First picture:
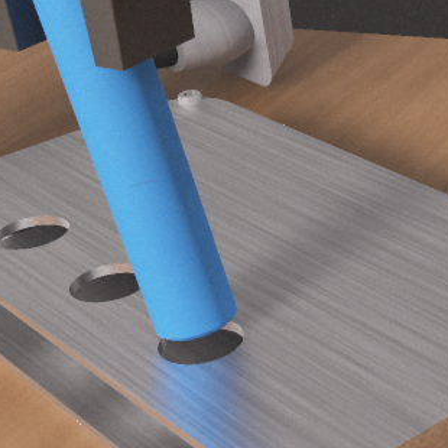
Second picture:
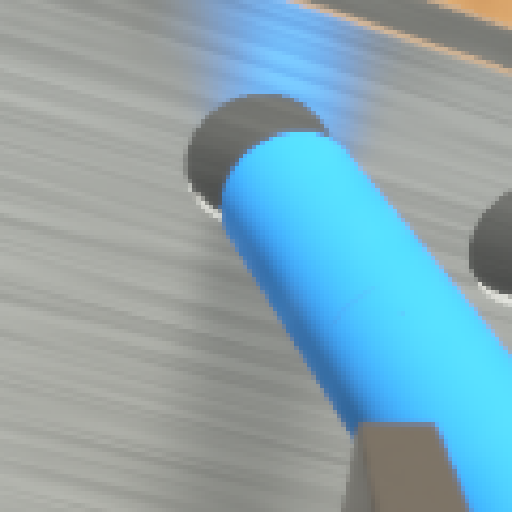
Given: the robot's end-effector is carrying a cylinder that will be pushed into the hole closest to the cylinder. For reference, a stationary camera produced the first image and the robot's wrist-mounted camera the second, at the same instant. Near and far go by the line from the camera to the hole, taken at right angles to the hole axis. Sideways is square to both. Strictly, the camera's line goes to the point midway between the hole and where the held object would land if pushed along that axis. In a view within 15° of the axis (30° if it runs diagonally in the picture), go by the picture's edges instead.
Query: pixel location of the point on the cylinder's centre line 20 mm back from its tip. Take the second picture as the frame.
(361, 298)
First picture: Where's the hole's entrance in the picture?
(201, 341)
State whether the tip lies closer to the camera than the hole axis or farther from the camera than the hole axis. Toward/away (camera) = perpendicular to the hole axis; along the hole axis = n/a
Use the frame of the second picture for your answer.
Farther
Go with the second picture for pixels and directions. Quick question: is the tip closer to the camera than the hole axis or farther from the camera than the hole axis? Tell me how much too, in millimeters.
4 mm farther
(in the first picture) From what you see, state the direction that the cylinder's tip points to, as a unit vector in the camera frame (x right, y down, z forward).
[0.20, 0.88, 0.44]
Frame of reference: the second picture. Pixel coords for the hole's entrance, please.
(259, 162)
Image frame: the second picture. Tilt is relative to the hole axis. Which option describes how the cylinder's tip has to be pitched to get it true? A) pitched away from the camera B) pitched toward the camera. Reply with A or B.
A
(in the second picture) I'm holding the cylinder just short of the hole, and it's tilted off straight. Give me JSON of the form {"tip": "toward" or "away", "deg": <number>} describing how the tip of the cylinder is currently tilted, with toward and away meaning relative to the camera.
{"tip": "toward", "deg": 4}
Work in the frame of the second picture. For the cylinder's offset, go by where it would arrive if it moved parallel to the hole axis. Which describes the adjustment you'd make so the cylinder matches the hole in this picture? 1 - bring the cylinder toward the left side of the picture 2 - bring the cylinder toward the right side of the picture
1
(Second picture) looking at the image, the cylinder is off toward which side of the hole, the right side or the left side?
the right side
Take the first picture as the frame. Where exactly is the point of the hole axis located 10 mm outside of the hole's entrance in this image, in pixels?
(189, 290)
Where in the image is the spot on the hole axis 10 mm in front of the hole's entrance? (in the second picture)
(276, 209)
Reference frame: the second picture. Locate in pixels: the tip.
(287, 194)
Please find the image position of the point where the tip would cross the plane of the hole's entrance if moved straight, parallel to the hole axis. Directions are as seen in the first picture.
(199, 329)
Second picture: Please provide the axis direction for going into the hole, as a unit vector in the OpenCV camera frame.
[0.00, -0.49, 0.87]
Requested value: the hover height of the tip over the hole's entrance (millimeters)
1
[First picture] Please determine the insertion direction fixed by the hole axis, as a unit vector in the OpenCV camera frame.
[0.05, 0.85, 0.53]
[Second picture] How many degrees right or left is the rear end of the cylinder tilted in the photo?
9° right.
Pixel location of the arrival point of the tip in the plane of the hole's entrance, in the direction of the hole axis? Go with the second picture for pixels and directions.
(285, 188)
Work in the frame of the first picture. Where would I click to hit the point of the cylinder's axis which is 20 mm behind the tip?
(161, 218)
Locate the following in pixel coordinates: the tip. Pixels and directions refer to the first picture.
(198, 323)
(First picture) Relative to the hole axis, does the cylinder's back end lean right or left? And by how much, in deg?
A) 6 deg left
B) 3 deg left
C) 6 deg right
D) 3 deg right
A
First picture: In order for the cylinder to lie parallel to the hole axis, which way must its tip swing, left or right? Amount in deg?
6 deg left
